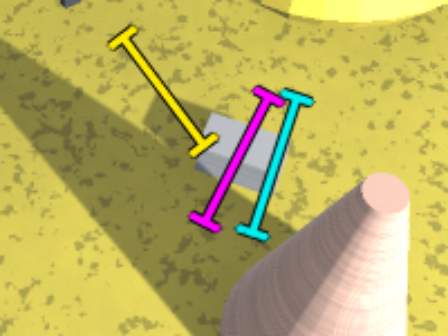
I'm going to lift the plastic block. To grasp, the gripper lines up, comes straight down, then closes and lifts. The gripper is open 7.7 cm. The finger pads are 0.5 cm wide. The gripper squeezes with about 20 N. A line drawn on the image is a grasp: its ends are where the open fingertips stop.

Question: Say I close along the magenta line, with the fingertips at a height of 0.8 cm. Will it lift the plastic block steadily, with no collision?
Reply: Yes
